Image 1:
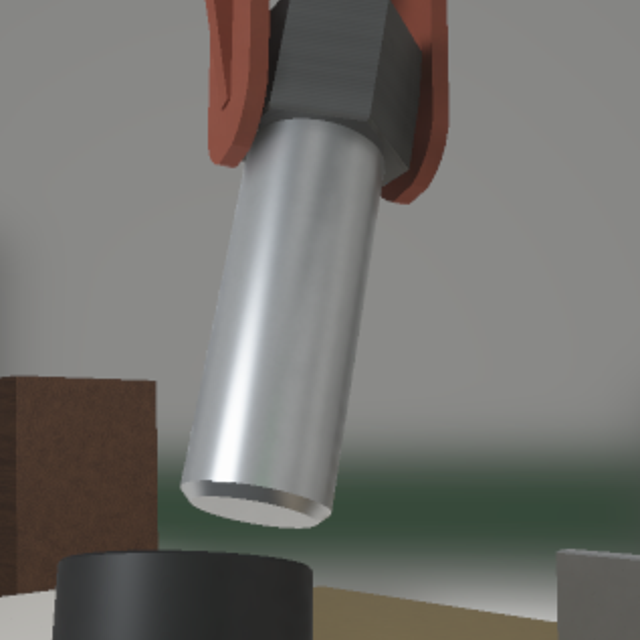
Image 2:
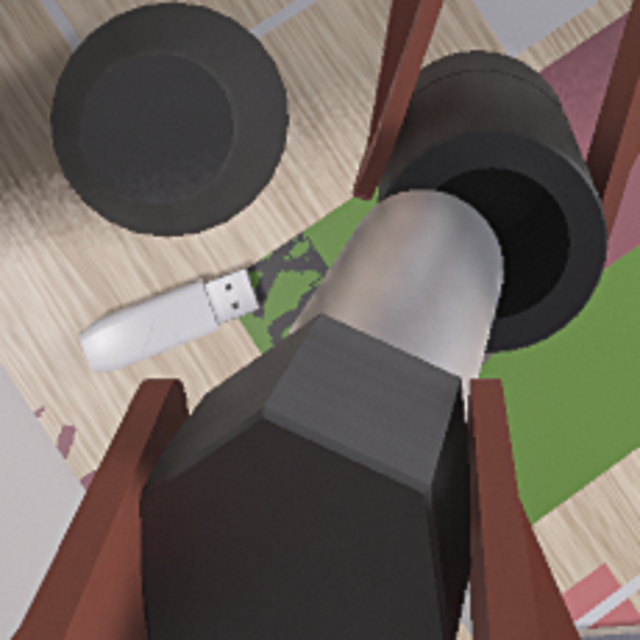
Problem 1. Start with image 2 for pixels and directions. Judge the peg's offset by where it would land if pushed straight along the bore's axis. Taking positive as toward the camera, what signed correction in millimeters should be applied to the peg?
-1 mm
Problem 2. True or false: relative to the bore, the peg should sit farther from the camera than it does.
True
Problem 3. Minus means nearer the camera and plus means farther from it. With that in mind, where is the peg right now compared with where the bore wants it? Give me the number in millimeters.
-1 mm
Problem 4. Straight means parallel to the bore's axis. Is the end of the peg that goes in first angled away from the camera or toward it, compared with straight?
away
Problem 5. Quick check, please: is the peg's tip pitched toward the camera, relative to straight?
No
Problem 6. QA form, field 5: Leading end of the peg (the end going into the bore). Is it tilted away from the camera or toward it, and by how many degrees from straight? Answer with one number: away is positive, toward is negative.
3.2°
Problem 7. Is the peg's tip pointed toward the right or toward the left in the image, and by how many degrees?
Toward the right, 8.1°
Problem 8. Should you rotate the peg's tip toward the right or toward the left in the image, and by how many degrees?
Toward the left, 8.1°
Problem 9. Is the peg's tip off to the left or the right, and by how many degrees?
The right, 8.1°
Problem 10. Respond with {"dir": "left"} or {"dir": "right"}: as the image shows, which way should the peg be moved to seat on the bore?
{"dir": "right"}
